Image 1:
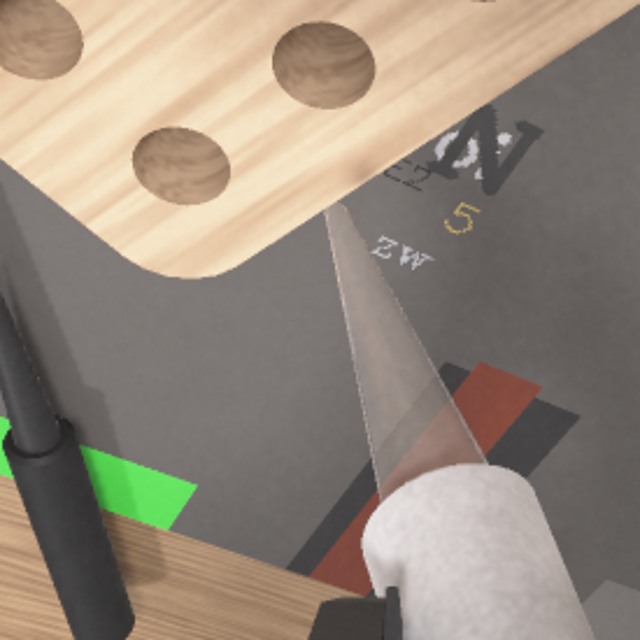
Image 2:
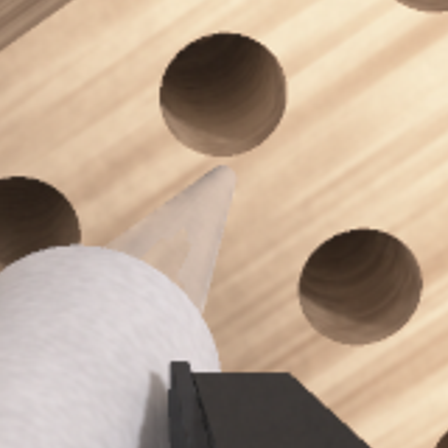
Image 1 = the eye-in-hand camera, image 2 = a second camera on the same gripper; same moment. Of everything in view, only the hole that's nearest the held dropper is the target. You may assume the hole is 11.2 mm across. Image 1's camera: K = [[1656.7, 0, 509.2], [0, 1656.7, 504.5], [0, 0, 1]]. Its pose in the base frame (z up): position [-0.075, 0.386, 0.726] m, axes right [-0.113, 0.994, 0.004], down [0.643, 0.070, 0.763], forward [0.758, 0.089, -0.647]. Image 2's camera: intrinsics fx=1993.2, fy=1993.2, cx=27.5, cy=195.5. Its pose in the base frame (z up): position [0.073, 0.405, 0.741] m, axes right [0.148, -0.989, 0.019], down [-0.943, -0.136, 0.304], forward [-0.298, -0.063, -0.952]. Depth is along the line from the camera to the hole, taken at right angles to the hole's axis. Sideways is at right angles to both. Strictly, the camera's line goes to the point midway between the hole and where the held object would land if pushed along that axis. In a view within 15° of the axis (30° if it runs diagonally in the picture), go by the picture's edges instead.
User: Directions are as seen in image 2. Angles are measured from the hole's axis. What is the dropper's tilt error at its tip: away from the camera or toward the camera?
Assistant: The tip is off by 8° away from the camera.
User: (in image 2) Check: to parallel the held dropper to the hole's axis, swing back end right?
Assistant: Yes
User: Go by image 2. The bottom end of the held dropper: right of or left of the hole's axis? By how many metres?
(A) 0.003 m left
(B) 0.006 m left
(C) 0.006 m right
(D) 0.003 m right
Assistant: A
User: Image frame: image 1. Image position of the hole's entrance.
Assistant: (323, 66)
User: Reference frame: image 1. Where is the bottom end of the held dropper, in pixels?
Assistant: (335, 211)
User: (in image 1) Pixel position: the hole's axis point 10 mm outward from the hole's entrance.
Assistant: (317, 123)
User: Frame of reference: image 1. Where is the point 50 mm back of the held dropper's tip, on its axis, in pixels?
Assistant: (478, 602)
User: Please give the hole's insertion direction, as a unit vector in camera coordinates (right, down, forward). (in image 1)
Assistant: [0.00, -0.76, 0.65]
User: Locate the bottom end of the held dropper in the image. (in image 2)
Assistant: (222, 178)
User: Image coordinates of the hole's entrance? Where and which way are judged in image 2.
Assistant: (223, 95)
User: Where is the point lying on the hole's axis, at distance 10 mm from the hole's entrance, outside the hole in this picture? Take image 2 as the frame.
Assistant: (237, 126)
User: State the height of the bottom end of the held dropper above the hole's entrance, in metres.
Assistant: 0.024 m
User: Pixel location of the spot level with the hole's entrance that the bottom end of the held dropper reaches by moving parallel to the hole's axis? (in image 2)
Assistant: (191, 95)
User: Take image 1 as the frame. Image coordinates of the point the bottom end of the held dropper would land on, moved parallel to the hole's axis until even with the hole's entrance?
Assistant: (349, 65)
